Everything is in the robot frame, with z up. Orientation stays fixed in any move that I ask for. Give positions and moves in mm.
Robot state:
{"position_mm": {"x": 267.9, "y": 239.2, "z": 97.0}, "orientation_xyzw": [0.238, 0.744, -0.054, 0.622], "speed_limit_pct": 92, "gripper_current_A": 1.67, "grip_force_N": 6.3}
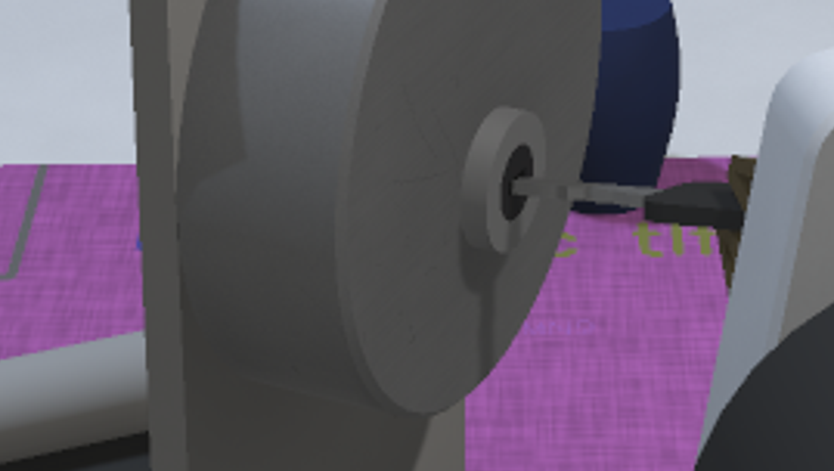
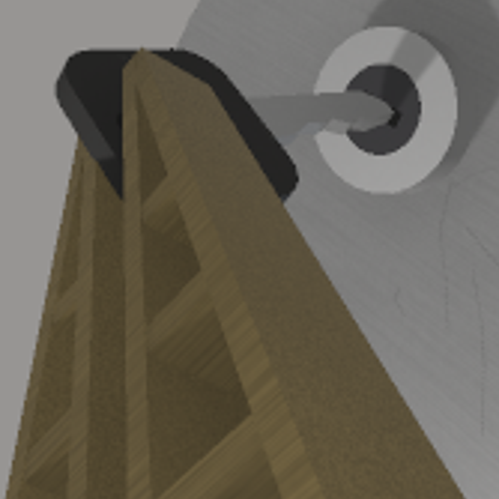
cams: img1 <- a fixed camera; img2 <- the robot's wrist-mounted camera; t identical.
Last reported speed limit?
92%
